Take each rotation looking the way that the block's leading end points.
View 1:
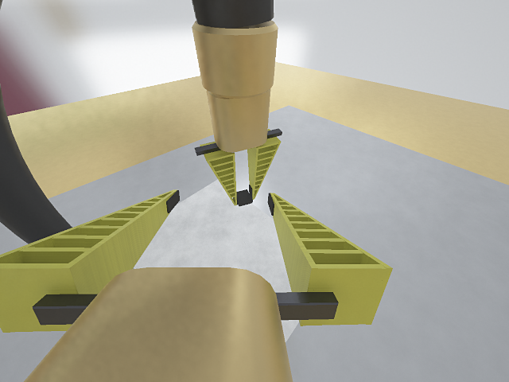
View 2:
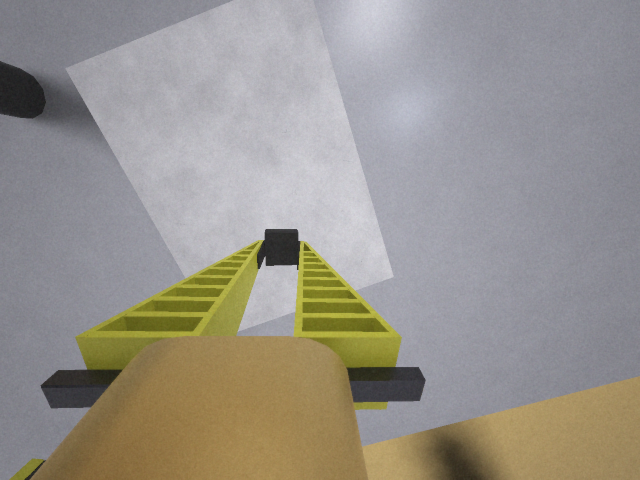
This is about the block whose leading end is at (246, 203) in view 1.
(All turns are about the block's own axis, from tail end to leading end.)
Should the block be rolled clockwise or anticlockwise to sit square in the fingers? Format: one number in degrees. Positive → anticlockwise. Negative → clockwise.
-6
